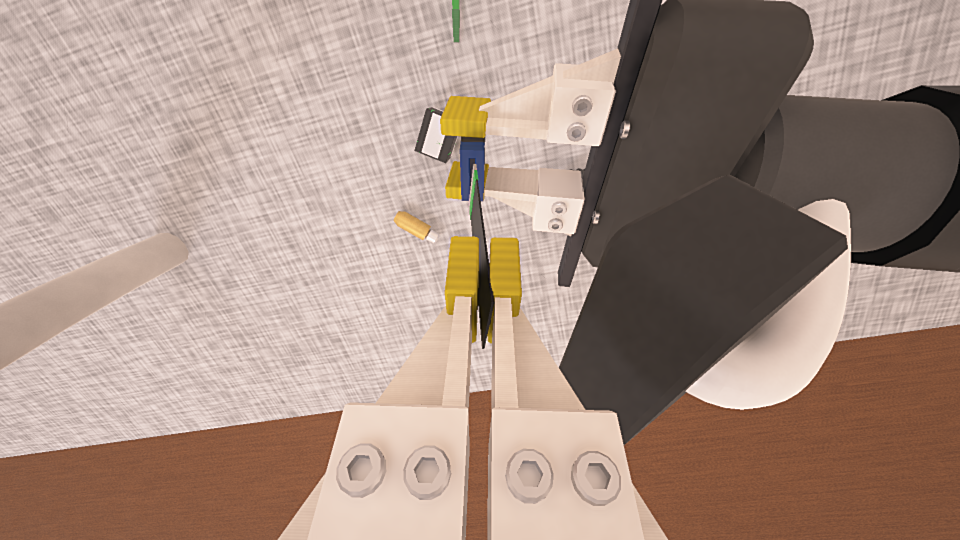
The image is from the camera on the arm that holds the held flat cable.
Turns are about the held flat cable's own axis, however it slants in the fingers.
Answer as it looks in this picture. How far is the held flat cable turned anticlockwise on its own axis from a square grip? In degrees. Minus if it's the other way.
-6.5
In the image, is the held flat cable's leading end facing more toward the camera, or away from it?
Away
